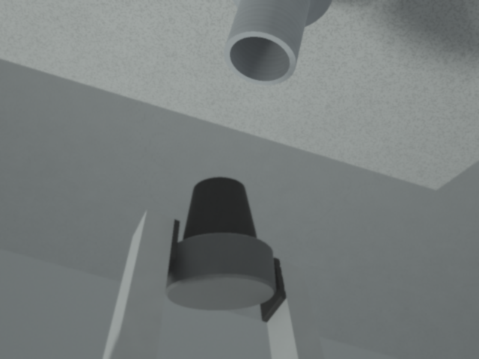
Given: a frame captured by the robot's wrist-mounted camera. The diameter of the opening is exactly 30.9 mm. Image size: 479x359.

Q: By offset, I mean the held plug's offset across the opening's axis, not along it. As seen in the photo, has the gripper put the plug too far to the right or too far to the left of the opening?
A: It has put it too far to the left.
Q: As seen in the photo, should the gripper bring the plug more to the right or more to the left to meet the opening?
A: It should bring it more to the right.
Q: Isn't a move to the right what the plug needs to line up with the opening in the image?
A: Yes
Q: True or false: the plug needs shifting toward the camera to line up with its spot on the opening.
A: True
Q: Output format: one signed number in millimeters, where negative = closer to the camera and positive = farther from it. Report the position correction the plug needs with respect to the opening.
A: -5
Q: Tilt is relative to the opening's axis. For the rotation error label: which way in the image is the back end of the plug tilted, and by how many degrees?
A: Right, 14°
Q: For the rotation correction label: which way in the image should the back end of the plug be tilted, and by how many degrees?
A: Left, 14°
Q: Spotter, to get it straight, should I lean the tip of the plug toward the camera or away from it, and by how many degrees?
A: Toward the camera, 6°
